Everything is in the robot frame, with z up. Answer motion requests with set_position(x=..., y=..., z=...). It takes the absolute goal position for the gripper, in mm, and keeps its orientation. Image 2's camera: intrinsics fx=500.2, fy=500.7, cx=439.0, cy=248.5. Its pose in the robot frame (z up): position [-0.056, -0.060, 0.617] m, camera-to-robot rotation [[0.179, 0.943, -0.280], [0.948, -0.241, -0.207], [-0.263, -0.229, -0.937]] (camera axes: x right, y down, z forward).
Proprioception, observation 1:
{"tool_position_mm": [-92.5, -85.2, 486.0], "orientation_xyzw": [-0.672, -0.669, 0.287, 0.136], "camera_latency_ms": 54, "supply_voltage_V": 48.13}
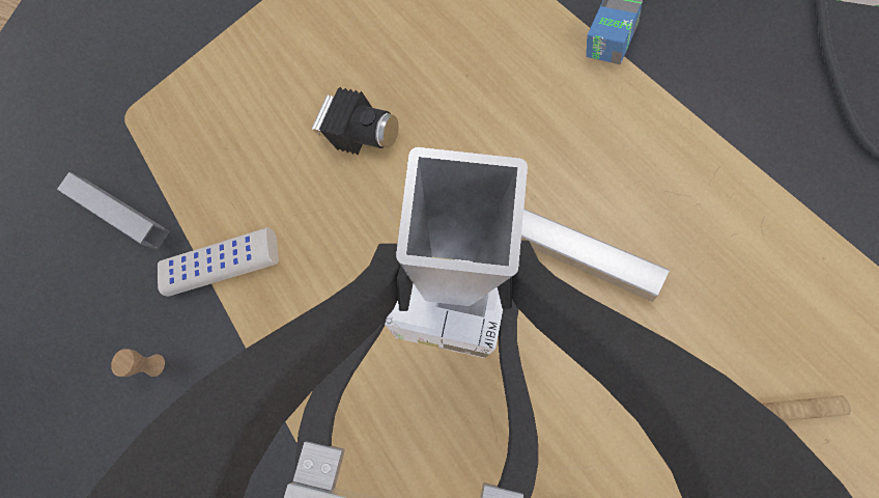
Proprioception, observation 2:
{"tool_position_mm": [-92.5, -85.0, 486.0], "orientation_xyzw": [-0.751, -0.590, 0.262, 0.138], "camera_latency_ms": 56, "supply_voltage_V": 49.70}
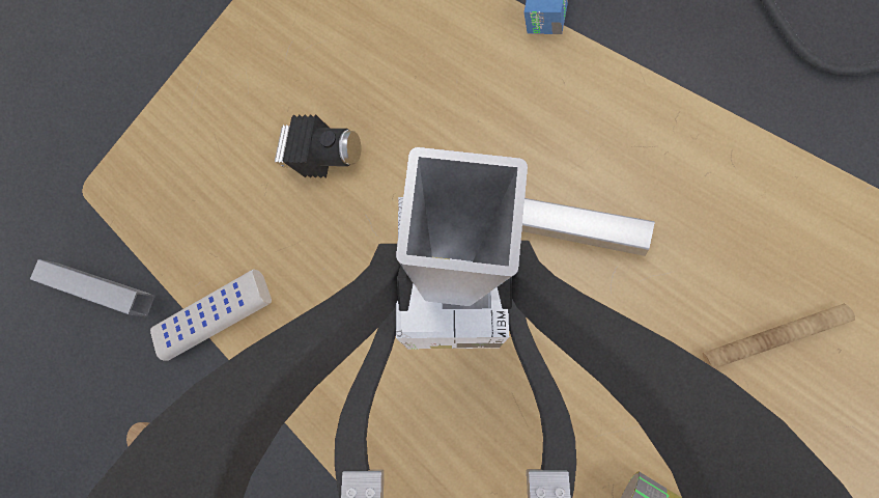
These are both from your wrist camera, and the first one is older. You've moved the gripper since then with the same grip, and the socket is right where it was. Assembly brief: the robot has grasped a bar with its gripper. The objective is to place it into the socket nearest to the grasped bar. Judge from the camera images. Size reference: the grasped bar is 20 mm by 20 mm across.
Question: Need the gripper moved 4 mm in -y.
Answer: set_position(x=-92.5, y=-89.0, z=486.0)
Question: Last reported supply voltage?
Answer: 49.70 V
